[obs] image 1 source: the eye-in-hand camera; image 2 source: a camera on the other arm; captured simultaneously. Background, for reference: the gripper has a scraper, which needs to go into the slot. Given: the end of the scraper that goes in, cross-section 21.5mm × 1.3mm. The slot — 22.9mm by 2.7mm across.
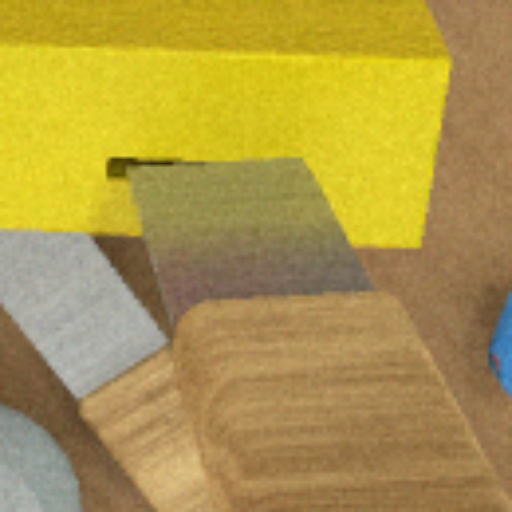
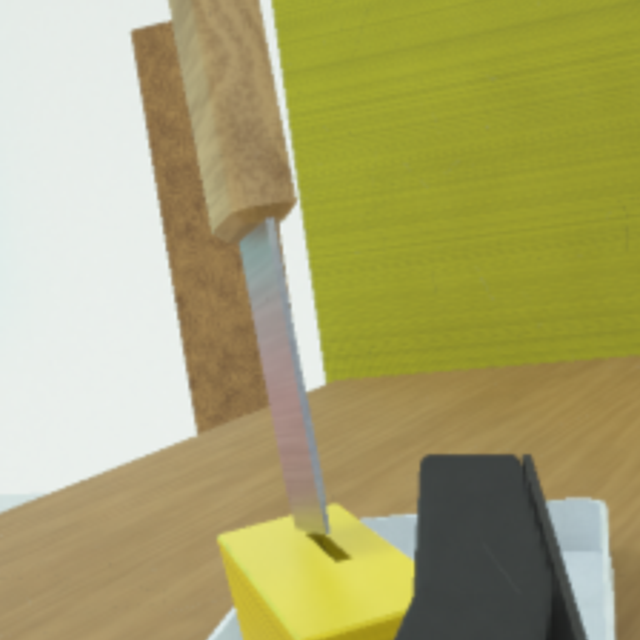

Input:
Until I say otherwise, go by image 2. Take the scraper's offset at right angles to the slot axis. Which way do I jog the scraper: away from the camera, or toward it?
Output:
toward
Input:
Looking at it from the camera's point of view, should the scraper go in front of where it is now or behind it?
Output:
front
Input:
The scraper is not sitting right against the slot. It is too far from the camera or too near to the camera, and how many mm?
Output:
Too far from the camera, by 1 mm.
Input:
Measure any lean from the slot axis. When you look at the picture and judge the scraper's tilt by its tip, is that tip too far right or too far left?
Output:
The tip is too far left.
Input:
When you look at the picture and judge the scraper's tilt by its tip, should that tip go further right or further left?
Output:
The tip should go further right.
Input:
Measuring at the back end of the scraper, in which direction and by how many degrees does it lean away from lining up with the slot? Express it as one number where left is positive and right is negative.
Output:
-2°
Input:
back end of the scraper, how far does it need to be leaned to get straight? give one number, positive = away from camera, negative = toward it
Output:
-9°
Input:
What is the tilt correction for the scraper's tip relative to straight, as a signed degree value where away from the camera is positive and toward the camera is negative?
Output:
+9°
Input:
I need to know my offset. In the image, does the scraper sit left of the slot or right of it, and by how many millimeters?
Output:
Left of it, 2 mm
